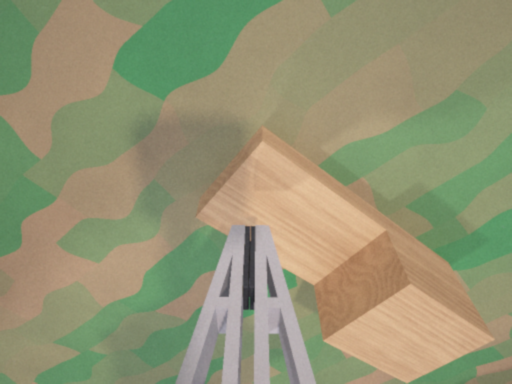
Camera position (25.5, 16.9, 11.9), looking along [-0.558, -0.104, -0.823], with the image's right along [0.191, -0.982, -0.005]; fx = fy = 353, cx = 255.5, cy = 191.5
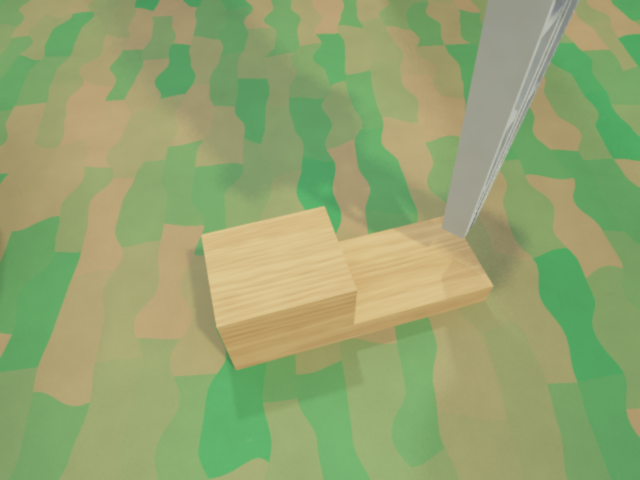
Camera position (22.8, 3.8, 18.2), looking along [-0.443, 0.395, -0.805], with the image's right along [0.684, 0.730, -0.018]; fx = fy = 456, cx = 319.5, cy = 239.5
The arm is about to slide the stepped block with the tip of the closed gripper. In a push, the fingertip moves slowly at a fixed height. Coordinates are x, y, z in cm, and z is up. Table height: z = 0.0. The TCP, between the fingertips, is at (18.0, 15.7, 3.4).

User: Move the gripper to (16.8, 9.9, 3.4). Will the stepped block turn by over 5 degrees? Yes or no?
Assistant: Yes
